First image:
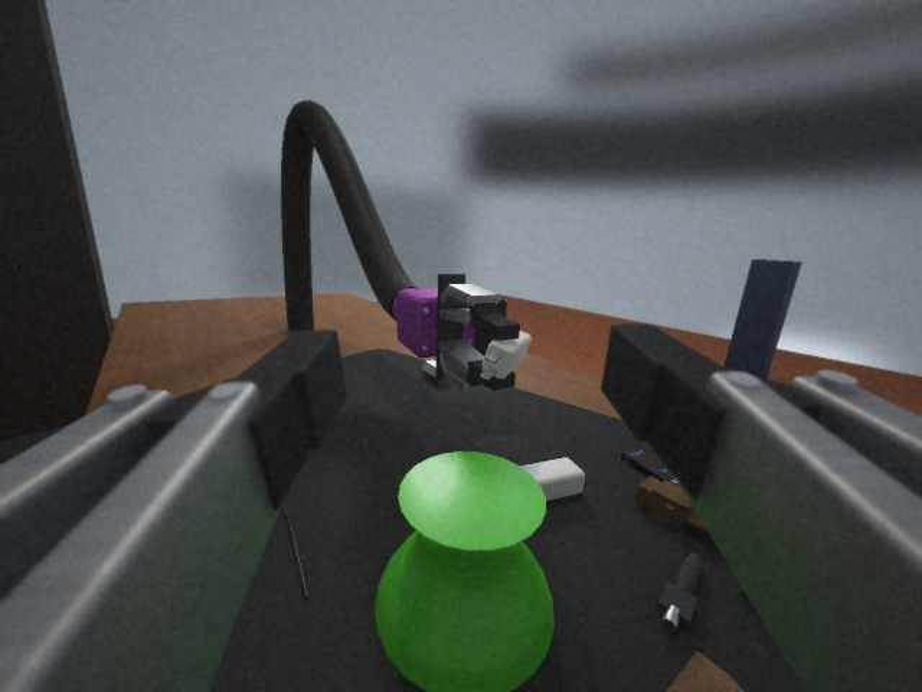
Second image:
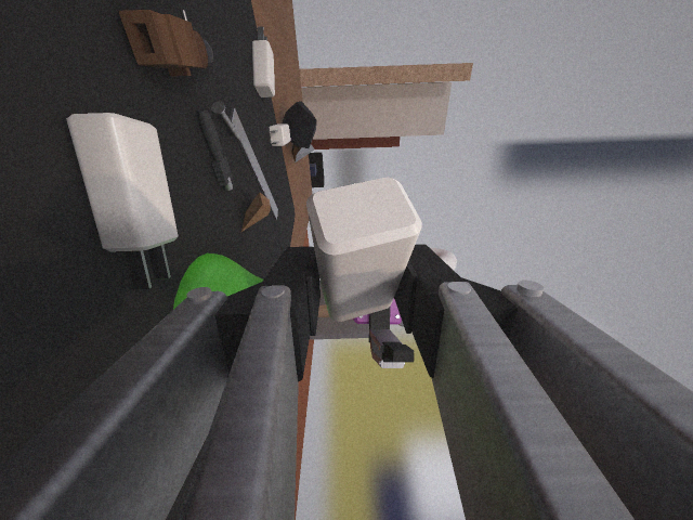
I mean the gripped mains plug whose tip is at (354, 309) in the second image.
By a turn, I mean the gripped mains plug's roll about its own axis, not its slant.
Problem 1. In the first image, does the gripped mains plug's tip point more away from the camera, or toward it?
toward
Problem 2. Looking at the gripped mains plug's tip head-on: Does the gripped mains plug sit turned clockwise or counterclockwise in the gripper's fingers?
clockwise
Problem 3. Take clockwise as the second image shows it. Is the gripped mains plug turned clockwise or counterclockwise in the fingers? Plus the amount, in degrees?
counterclockwise, 15°
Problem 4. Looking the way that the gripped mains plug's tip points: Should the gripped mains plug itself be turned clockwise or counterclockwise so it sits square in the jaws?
clockwise
